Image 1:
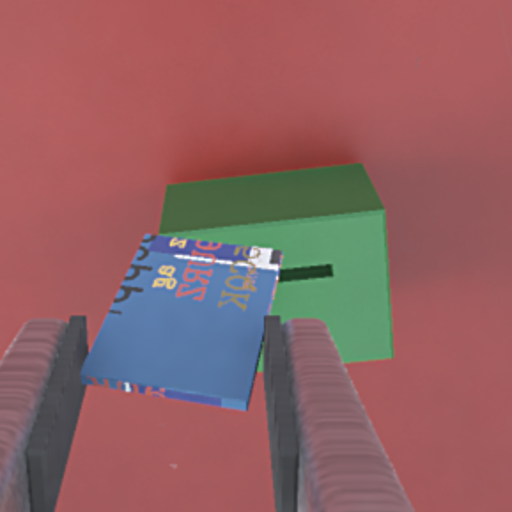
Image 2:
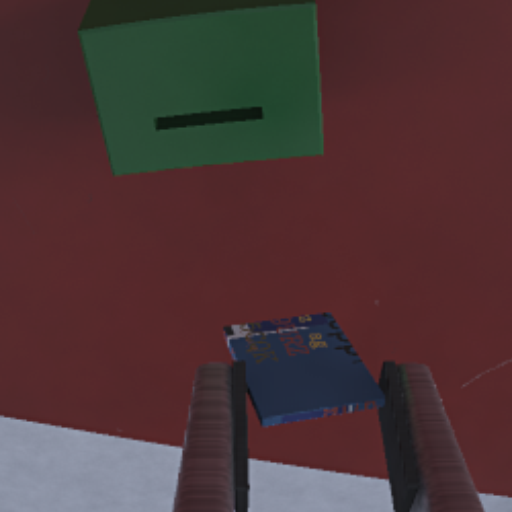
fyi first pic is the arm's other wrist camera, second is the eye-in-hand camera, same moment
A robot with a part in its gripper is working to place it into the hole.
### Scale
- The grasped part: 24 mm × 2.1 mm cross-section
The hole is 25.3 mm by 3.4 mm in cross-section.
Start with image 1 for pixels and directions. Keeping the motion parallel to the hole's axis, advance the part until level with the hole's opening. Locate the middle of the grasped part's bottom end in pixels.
(214, 164)
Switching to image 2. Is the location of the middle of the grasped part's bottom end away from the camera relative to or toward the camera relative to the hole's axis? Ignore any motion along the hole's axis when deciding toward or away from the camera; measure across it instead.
Away
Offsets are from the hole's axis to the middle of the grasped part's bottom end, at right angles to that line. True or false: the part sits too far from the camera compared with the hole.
True
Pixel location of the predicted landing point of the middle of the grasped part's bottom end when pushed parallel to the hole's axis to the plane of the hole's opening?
(268, 214)
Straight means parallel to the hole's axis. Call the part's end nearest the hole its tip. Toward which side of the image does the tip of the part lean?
Left
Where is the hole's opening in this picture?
(208, 118)
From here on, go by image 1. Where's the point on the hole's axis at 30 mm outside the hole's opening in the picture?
(290, 351)
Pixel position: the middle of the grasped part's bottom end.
(213, 246)
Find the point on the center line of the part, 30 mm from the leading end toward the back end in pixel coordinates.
(165, 381)
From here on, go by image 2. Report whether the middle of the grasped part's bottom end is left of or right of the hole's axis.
Right
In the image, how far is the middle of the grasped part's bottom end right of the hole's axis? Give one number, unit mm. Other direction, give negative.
+13.6
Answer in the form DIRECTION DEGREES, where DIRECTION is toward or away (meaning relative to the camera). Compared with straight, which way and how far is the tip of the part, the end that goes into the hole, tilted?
away 12
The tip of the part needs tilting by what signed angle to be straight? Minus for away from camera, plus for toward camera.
+12°
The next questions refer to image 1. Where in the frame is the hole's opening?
(279, 276)
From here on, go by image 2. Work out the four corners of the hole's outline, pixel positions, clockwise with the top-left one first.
(153, 118), (262, 106), (263, 119), (155, 130)
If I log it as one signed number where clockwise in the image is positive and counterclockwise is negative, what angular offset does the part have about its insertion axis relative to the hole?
7°
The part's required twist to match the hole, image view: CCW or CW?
CCW
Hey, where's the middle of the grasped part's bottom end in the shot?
(277, 322)
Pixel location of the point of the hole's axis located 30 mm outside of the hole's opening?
(206, 190)
